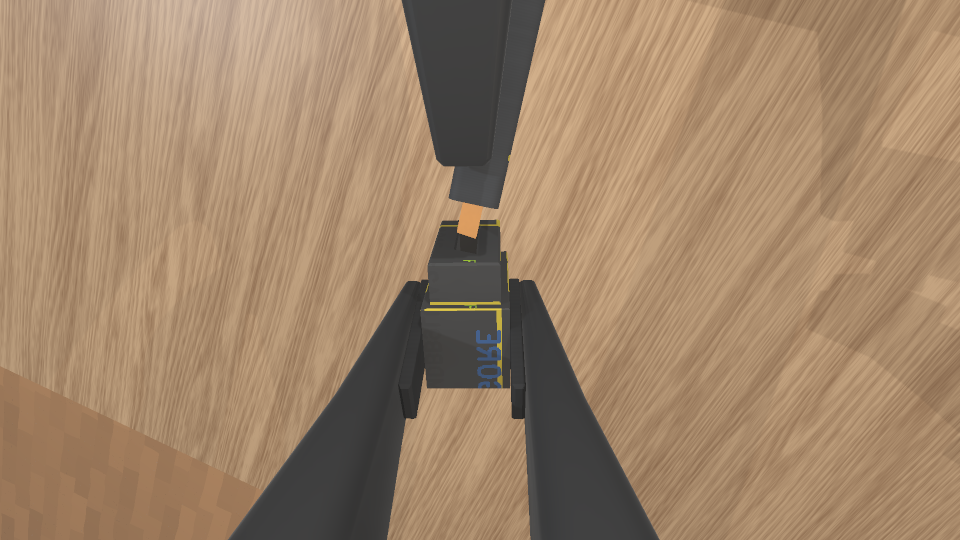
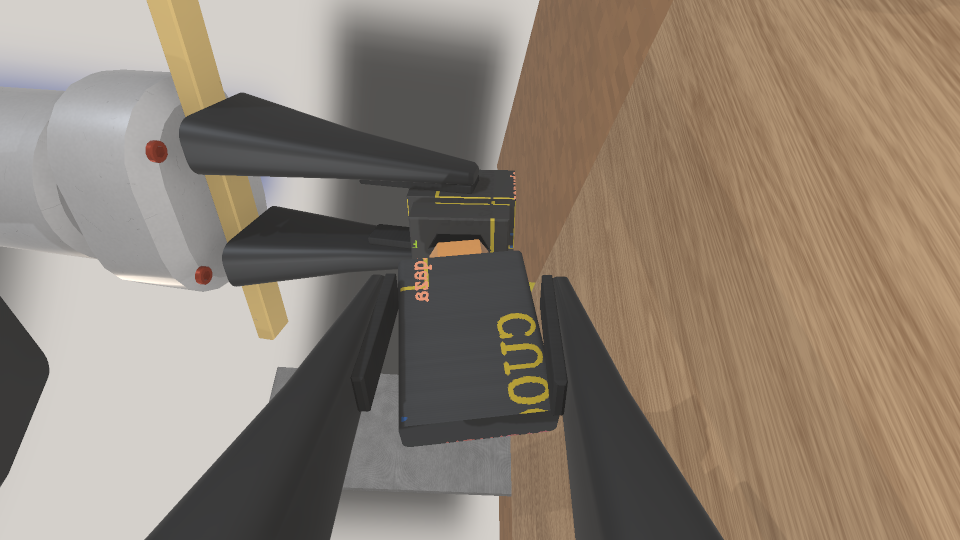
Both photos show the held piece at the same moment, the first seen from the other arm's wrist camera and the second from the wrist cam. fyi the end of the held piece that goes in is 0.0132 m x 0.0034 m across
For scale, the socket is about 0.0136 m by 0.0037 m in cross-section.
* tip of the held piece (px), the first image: [467, 229]
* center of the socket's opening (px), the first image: [467, 239]
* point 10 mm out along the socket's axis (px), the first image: [465, 185]
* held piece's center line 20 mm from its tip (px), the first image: [490, 116]
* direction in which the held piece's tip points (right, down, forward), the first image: [-0.21, 0.94, 0.27]
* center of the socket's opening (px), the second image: [459, 242]
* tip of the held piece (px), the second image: [458, 246]
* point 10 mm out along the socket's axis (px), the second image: [455, 266]
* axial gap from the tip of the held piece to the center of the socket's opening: 2 mm
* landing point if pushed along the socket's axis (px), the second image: [459, 242]
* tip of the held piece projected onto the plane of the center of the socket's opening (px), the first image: [467, 239]
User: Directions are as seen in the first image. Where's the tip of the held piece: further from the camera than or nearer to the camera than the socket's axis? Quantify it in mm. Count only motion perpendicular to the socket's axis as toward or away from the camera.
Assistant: 0 mm
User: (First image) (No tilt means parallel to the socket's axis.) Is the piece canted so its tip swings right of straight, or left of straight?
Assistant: Left
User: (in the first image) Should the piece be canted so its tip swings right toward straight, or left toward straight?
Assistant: Right
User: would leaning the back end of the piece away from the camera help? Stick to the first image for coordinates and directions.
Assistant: no
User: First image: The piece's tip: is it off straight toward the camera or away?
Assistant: Toward, by 8°.
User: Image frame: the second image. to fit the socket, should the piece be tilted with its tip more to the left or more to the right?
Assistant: right
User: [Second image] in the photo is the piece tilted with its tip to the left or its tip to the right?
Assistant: left
